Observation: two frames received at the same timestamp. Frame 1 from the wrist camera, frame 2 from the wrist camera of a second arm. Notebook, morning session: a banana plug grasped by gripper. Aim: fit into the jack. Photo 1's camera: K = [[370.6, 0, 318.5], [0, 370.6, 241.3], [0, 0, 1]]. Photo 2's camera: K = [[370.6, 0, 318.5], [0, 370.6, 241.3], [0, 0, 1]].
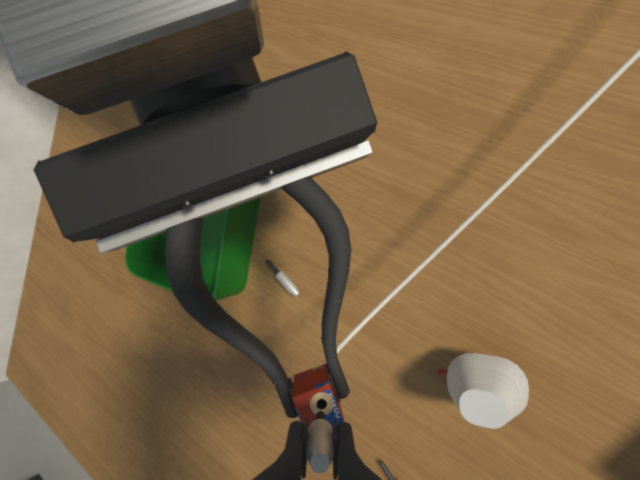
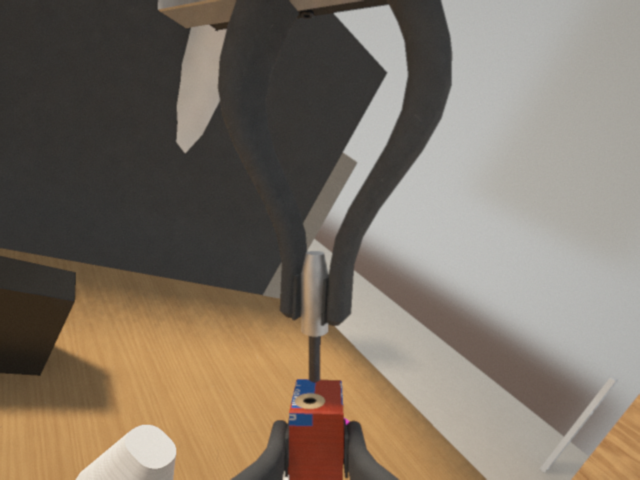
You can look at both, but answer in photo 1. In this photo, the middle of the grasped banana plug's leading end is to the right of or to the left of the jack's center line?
left
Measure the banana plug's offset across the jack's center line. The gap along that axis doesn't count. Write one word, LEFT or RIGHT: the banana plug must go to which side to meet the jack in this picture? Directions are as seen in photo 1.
RIGHT
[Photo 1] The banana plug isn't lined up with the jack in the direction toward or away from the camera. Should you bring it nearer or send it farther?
Nearer
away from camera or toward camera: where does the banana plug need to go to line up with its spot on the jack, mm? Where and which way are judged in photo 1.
toward camera, 2 mm
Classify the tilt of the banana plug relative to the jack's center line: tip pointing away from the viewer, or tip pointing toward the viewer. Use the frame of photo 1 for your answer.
away
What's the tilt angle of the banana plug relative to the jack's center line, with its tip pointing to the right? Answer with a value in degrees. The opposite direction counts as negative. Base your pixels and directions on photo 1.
2
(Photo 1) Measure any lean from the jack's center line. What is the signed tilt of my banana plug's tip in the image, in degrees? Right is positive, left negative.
2°
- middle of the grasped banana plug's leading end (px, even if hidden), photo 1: (320, 415)
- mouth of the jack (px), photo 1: (321, 404)
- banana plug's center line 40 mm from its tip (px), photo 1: (319, 457)
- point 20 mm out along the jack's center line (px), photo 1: (324, 426)
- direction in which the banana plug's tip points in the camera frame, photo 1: [0.01, 0.15, 0.99]
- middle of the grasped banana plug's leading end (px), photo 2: (314, 380)
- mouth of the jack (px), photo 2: (309, 400)
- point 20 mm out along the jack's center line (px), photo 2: (310, 341)
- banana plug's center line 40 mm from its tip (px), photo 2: (315, 264)
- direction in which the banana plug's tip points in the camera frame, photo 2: [-0.01, 0.98, 0.21]
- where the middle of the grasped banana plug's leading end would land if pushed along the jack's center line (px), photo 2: (314, 398)
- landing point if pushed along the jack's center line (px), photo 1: (320, 409)
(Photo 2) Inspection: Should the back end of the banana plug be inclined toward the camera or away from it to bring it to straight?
The back end should be inclined 8° away from the camera.
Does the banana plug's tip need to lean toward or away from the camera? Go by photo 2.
It needs to lean toward the camera.
